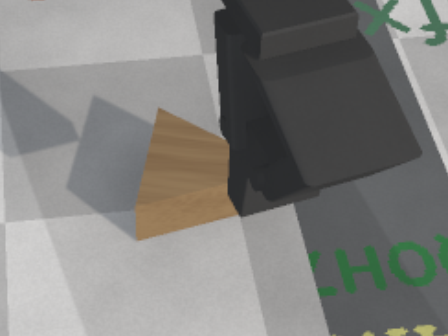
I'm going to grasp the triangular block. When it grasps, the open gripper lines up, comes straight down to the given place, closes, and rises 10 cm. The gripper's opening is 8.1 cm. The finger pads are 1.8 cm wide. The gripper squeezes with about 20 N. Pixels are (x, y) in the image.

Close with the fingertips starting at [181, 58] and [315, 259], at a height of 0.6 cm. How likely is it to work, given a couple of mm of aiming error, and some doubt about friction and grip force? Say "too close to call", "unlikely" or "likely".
too close to call
